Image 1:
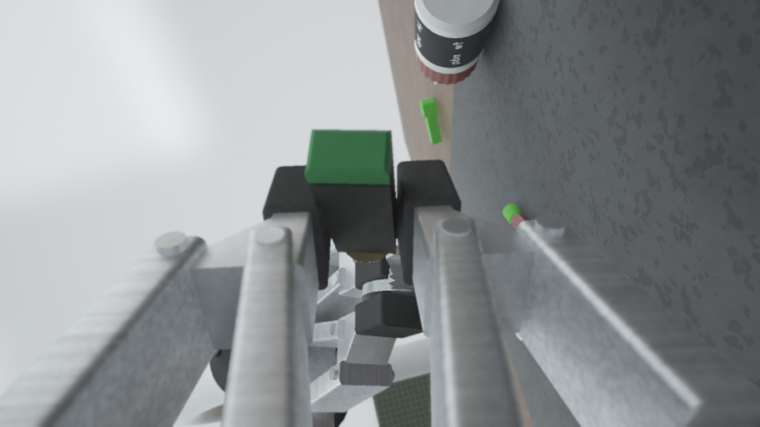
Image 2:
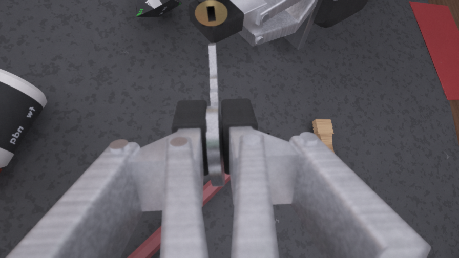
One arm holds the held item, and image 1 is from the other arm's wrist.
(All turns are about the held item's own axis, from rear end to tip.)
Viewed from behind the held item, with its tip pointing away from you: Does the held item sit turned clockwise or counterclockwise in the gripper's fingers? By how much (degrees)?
Counterclockwise, 5 deg

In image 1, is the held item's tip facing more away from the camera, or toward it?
Toward

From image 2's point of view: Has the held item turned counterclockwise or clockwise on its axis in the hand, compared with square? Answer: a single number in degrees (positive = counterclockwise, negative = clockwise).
5
